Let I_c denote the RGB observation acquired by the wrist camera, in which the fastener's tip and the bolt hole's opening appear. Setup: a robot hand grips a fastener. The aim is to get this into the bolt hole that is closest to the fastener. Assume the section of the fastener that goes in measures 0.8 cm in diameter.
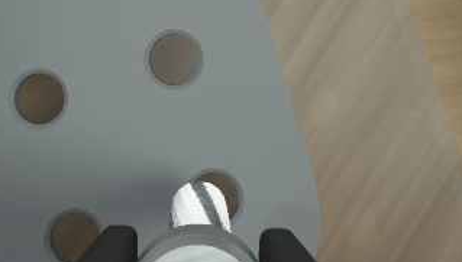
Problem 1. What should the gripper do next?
Shift the fastener 2 mm right and 1 mm down in the image. Then guide it straight in.
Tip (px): [198, 209]
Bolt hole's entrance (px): [213, 199]
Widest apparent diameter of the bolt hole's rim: 54 px
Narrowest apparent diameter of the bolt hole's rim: 52 px
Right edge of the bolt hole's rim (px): [239, 200]
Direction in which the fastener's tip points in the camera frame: [0.01, 0.15, 0.99]
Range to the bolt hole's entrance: 14.6 cm

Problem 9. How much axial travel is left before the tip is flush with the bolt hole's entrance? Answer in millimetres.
Unclear from nearly end-on: roughly 5 to 21 mm. A look from the side would help.
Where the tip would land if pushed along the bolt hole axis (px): [201, 193]
